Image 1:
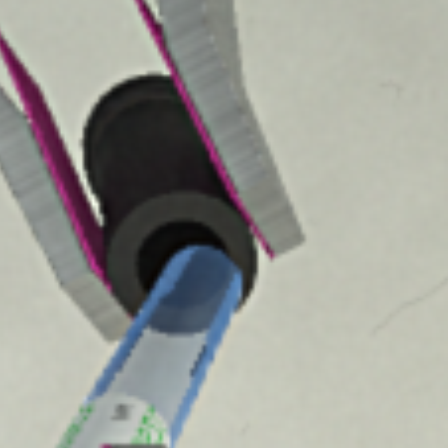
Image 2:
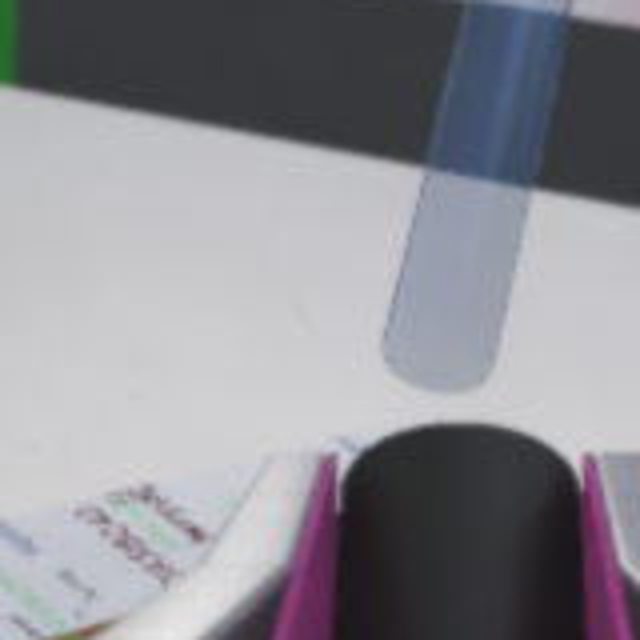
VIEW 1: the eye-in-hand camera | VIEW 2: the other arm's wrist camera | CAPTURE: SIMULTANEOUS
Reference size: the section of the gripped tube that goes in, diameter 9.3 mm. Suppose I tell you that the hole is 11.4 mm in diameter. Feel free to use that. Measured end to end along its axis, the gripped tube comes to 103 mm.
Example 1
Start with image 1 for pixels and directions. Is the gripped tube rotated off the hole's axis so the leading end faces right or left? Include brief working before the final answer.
Leading end at (203, 282)
30 mm back along its center line: (159, 367)
If it were straight, that would be at (229, 380)
The difference has a component of 64.9 px left
At about 9.99 px/mm, that's 64.9 / 9.99 = 6.5 mm
Its tail end leans asin(6.5 / 30) = 13° that way, so its leading end points right
Answer: right
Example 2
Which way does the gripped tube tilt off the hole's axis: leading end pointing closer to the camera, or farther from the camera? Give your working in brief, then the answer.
Leading end at (203, 282)
30 mm back along its center line: (159, 367)
If it were straight, that would be at (229, 380)
The difference has a component of 26.7 px closer to the camera
At about 9.26 px/mm, that's 26.7 / 9.26 = 2.9 mm
Its tail end leans asin(2.9 / 30) = 6° that way, so its leading end points farther from the camera
Answer: farther
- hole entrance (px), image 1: (182, 264)
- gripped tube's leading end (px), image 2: (434, 367)
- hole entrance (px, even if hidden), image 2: (460, 494)
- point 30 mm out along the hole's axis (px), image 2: (463, 209)
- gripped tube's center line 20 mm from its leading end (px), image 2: (481, 168)
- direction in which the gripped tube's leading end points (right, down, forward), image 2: [-0.19, 0.81, -0.56]
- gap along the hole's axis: 11.8 mm
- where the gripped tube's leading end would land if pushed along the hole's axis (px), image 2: (432, 488)
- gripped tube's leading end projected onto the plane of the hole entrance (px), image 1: (195, 250)
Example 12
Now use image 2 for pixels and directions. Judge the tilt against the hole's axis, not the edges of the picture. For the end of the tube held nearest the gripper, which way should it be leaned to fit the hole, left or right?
left
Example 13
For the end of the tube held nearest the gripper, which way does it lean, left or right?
right
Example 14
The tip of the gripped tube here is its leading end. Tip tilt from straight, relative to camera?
9° away from the camera.
